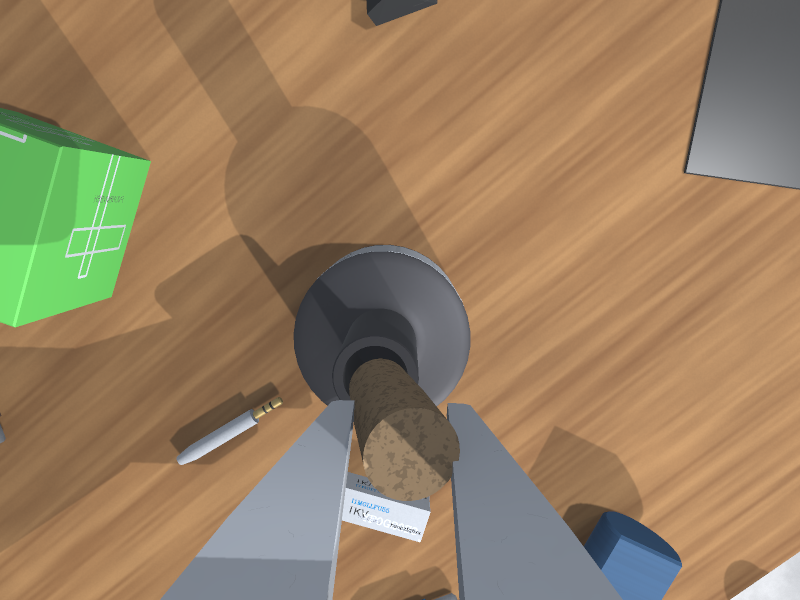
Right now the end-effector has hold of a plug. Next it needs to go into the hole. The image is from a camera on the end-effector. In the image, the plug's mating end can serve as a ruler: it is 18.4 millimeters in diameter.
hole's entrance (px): [375, 377]
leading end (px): [379, 387]
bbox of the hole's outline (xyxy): [342, 345, 407, 408]
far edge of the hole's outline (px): [370, 408]
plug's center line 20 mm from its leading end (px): [392, 414]
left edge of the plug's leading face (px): [349, 384]
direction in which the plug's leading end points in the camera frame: [-0.19, -0.17, 0.97]
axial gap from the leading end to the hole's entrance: 12.1 mm
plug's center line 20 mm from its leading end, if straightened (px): [375, 414]
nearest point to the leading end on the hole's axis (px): [373, 390]
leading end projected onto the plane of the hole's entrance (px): [381, 374]
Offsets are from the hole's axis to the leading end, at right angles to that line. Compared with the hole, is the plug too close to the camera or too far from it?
Too close
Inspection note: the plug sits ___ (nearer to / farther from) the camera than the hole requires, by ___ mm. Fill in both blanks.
Nearer to, 1.1 mm
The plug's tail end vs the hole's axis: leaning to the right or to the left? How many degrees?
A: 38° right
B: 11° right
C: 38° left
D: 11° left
B
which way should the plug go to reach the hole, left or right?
left
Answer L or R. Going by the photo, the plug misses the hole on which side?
R
